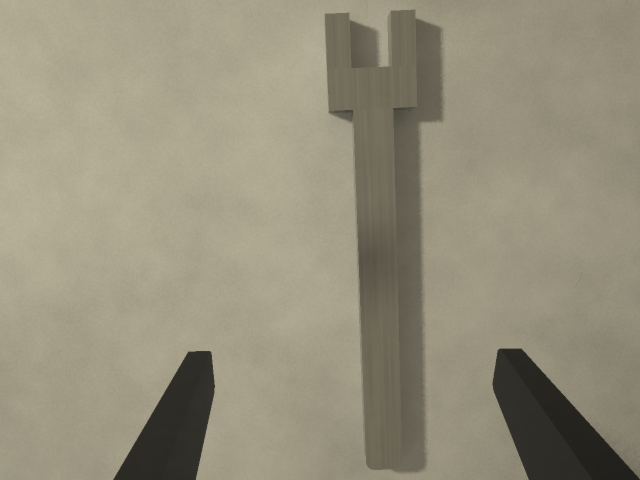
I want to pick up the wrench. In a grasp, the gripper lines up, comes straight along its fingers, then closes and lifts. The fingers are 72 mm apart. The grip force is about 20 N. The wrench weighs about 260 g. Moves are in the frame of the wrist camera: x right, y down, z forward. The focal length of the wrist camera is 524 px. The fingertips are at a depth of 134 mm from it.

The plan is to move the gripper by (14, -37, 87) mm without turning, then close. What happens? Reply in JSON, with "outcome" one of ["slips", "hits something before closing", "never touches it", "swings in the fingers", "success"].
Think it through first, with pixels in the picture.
Open fingertips: (288, 231) and (459, 230)
Their height above the table: 5 mm
Way in: clear.
The fingers overlap it by 6 mm from their tips.
Width at the pads: 16 mm
Once gripped, the pads press on it head-on.
Weight: about 260 g
Center of mass: (375, 232)
The pads can hold that.
Answer: {"outcome": "success"}
